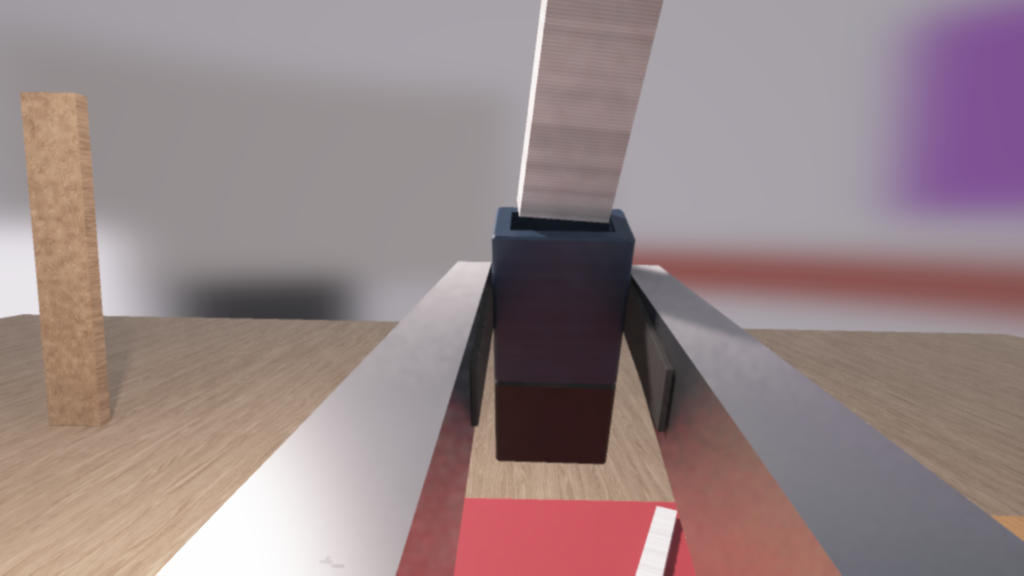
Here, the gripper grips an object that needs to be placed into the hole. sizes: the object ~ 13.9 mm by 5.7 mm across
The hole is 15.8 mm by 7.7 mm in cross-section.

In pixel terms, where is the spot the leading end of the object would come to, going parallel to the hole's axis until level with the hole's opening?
(561, 217)
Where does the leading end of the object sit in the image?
(562, 210)
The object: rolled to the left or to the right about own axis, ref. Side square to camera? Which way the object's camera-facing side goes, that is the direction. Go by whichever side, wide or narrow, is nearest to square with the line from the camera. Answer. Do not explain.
right
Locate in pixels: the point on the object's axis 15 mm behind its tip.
(579, 115)
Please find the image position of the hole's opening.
(561, 221)
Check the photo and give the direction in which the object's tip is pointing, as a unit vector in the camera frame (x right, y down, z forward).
[-0.11, 0.80, 0.59]
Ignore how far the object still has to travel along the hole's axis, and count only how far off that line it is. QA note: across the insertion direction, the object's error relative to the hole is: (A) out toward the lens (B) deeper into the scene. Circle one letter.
B
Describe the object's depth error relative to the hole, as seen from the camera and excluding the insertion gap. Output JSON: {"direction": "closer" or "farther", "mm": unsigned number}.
{"direction": "farther", "mm": 1.6}
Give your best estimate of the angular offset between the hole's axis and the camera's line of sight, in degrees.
68
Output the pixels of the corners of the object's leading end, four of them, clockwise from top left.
(517, 199), (601, 205), (608, 222), (519, 216)
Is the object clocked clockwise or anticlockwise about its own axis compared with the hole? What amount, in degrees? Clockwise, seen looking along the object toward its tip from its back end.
5° anticlockwise
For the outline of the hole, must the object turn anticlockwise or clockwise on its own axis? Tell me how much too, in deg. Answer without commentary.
5° clockwise
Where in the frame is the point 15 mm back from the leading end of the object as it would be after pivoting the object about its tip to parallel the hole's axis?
(567, 111)
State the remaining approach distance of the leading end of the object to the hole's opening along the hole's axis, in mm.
1.2 mm
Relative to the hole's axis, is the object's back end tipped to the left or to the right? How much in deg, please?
7° right
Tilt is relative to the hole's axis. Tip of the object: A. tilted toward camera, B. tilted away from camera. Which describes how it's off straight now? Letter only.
B
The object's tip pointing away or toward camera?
away
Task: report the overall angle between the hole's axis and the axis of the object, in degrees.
9
